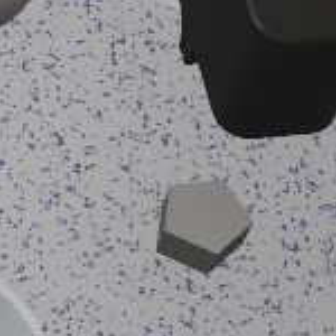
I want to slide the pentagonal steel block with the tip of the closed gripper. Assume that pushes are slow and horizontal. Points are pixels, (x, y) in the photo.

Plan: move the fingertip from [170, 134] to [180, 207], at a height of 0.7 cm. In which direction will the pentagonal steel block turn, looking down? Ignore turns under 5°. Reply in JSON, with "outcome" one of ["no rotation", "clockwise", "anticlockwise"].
{"outcome": "anticlockwise"}
